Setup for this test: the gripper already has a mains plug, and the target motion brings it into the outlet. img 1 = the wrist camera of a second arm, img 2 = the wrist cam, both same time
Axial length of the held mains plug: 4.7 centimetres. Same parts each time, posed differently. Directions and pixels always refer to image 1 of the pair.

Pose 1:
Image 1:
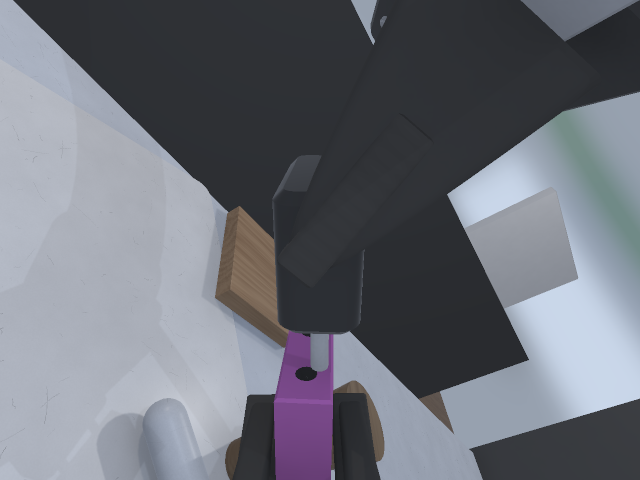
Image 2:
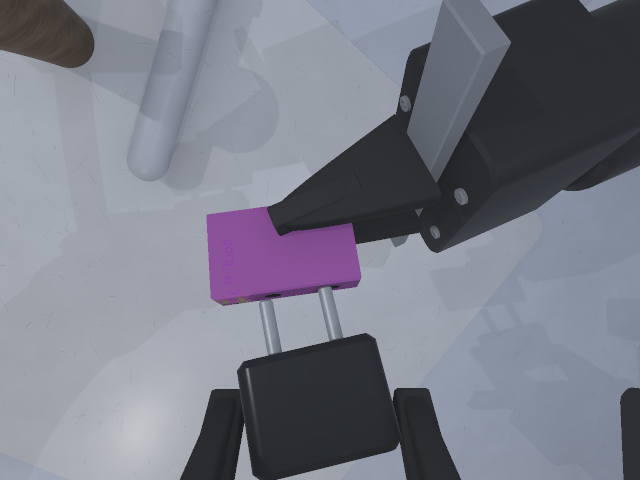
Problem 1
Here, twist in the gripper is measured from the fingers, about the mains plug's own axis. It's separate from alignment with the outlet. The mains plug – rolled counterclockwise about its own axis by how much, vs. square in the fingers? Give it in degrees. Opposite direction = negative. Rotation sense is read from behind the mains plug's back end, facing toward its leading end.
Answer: 0
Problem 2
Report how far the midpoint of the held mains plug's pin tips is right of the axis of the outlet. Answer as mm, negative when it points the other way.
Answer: 3.2
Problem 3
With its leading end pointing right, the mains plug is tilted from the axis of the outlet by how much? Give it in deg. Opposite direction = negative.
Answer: 1
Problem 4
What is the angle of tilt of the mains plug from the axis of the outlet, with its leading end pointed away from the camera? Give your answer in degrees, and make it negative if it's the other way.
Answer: 5
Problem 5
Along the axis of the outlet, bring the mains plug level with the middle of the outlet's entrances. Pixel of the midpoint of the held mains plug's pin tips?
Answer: (320, 346)
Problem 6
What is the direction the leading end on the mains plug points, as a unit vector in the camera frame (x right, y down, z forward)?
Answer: [0.00, 0.92, 0.39]

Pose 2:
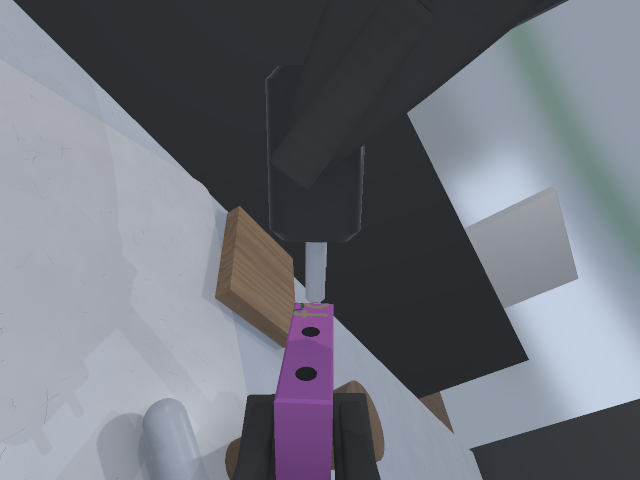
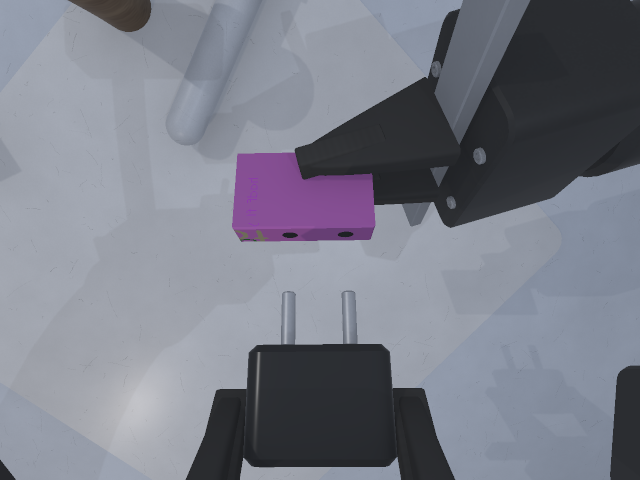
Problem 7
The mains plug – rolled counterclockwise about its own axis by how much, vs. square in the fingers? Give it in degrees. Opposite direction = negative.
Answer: 0
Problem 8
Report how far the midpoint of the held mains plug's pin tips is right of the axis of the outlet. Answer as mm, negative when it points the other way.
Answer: 2.0
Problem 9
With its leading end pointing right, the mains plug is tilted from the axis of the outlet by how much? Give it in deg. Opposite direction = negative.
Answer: 0
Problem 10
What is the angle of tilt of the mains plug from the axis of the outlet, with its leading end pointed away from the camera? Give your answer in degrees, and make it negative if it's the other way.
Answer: 0
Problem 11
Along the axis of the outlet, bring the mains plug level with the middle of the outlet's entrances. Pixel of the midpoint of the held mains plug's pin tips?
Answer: (315, 351)
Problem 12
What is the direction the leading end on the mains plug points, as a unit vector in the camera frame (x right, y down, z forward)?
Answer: [-0.01, 0.95, 0.31]

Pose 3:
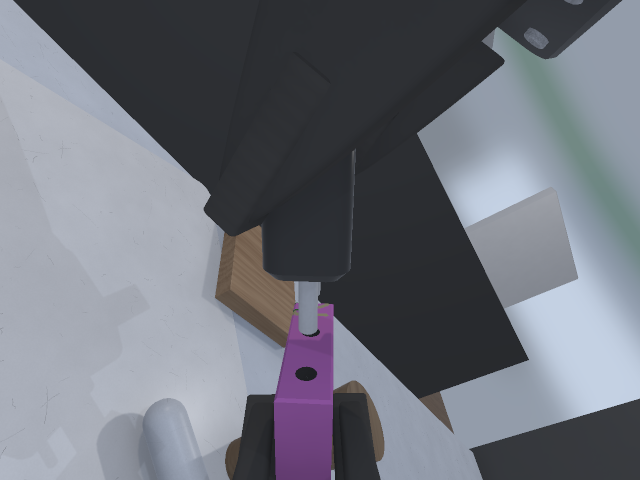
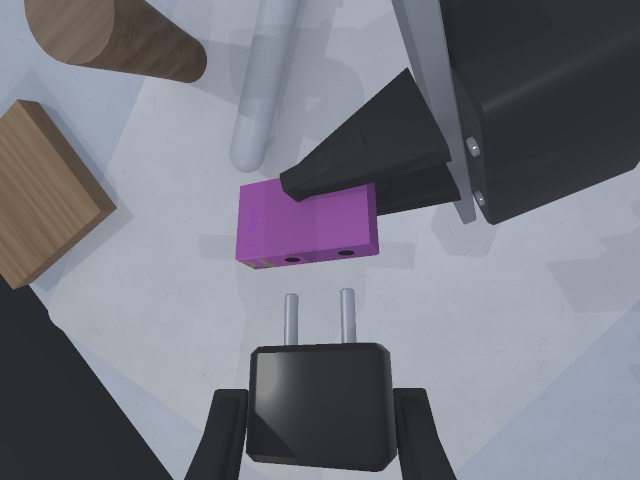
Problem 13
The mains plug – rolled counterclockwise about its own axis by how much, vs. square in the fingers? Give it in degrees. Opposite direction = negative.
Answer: 20
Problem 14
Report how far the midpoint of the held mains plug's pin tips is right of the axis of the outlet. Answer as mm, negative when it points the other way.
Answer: 0.4
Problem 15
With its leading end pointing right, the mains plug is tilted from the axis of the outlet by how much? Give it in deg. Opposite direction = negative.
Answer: 0
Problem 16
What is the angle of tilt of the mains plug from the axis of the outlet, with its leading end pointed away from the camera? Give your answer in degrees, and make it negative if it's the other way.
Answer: 0
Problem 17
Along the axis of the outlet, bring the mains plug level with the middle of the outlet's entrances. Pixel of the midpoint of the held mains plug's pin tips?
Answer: (310, 350)
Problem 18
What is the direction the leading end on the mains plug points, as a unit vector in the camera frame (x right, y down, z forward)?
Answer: [-0.01, 0.95, 0.31]

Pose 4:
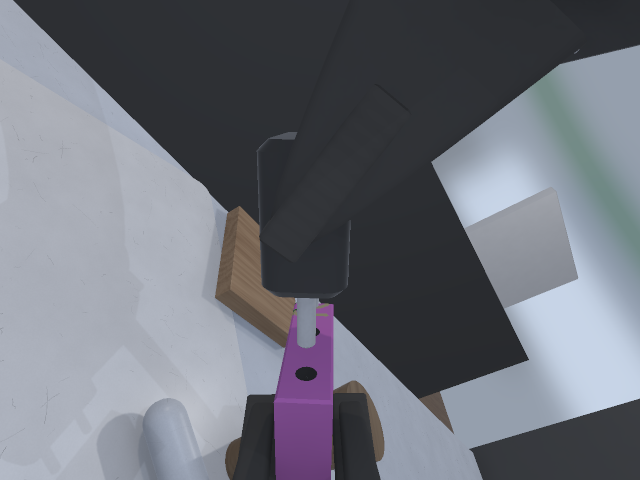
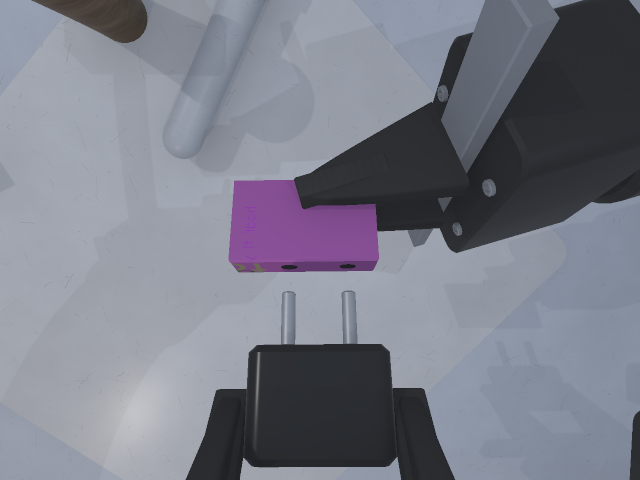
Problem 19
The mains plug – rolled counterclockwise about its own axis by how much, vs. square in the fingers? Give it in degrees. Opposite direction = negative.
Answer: 0
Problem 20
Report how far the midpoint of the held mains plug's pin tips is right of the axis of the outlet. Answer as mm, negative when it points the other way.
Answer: 0.0
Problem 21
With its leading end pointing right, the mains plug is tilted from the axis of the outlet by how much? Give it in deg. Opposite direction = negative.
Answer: 0
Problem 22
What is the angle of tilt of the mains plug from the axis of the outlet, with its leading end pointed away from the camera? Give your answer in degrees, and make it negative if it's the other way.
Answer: 0
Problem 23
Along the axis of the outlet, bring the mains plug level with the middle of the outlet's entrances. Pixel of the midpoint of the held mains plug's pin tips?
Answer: (308, 350)
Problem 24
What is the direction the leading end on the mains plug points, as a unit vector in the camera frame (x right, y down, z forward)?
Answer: [-0.01, 0.95, 0.31]

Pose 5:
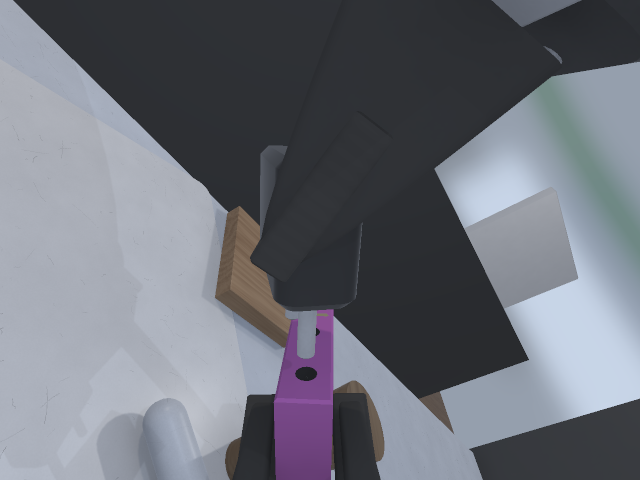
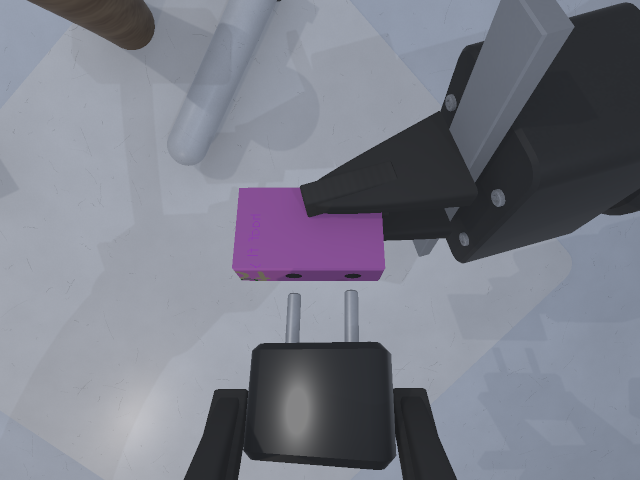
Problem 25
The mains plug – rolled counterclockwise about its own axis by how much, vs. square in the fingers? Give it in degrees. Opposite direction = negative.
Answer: 15
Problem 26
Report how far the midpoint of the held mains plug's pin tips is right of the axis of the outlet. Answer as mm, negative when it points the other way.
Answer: -2.7
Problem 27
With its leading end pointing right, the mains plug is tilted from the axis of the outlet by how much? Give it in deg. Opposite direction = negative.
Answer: -2
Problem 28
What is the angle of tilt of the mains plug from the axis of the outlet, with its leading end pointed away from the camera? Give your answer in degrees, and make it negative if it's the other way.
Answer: -1
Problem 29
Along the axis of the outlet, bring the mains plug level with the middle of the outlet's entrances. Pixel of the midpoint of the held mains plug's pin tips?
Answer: (298, 349)
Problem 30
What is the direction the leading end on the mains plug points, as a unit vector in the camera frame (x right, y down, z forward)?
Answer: [-0.05, 0.95, 0.29]
